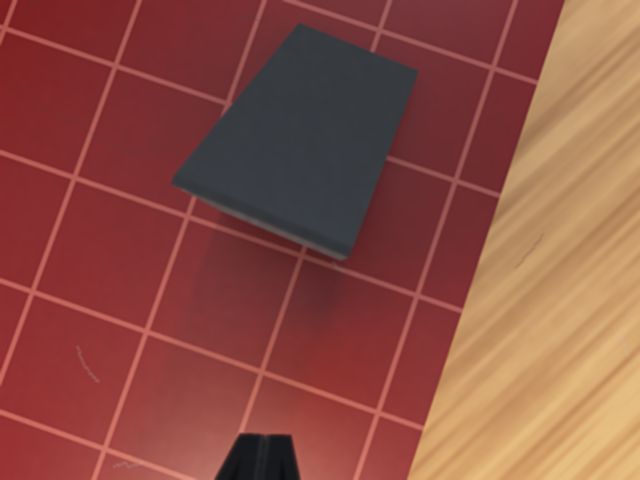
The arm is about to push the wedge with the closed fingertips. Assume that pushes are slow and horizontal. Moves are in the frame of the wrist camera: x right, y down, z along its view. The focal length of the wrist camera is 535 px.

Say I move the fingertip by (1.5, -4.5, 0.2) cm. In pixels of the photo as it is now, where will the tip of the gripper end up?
(344, 228)

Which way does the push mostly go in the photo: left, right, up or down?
up

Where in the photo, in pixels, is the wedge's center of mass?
(306, 157)

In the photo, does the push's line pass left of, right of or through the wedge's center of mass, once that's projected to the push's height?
Right of it

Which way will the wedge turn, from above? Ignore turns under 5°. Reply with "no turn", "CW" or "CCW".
CCW
